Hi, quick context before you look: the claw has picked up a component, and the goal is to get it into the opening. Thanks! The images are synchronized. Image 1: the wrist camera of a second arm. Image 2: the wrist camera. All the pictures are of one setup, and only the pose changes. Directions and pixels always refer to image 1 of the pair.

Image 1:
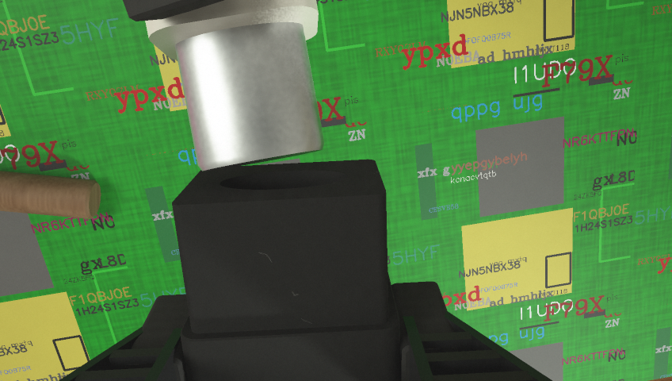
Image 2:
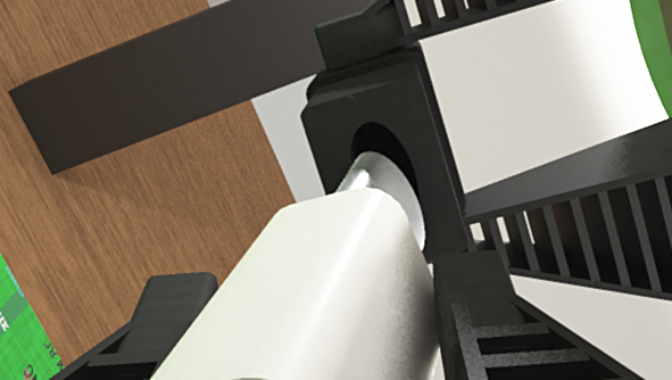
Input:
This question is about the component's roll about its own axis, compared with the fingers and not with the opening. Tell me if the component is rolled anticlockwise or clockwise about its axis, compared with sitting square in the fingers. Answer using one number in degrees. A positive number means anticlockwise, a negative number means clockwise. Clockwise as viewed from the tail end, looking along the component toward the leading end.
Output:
18

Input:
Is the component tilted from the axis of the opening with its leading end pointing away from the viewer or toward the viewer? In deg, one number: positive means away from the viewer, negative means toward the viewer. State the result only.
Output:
-16

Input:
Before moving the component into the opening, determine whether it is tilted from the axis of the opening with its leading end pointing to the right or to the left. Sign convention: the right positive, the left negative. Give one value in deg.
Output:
5
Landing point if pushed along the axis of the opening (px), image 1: (264, 180)

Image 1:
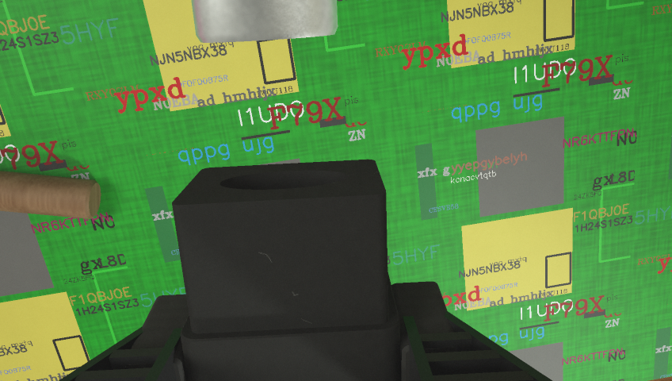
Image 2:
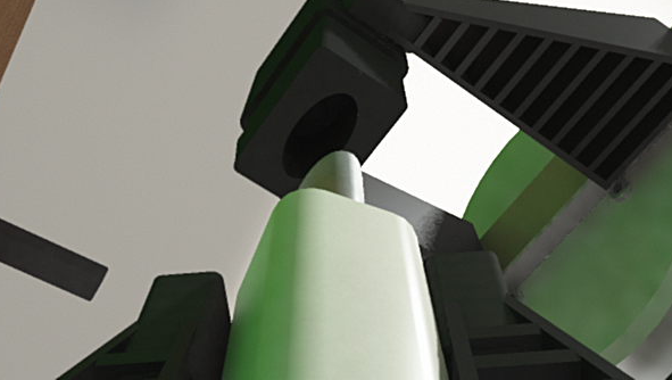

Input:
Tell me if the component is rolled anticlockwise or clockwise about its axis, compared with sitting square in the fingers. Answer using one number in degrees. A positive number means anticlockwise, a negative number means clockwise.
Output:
-27

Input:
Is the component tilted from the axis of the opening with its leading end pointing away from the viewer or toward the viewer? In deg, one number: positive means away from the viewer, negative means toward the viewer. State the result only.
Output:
2

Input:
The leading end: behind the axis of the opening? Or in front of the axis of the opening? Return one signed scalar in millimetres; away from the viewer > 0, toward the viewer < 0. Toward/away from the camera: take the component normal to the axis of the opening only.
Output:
-1.9

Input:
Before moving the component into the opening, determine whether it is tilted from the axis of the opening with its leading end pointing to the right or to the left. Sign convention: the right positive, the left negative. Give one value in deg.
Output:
0
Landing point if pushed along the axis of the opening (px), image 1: (281, 183)

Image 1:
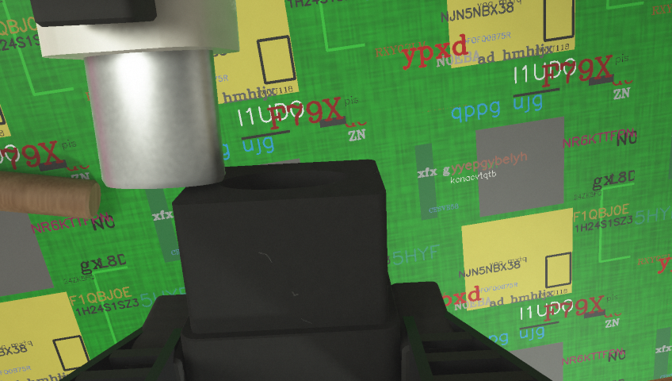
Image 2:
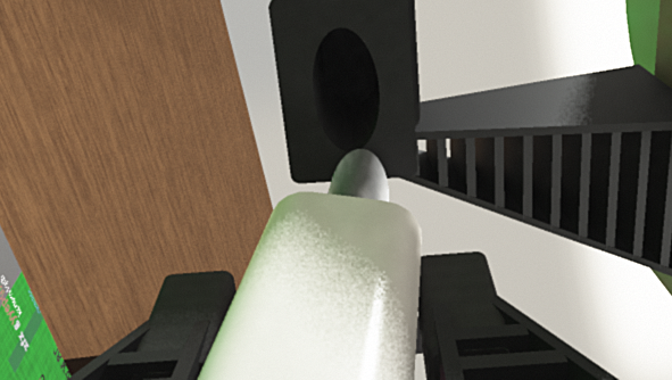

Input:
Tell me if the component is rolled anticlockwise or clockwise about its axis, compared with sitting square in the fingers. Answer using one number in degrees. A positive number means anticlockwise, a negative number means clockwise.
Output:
-9

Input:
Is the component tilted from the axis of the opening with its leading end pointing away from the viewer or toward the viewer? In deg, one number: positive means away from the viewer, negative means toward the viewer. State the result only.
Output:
-5

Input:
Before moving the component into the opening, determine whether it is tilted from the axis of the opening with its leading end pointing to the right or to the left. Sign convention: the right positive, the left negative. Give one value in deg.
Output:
-1
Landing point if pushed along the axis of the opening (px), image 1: (164, 186)
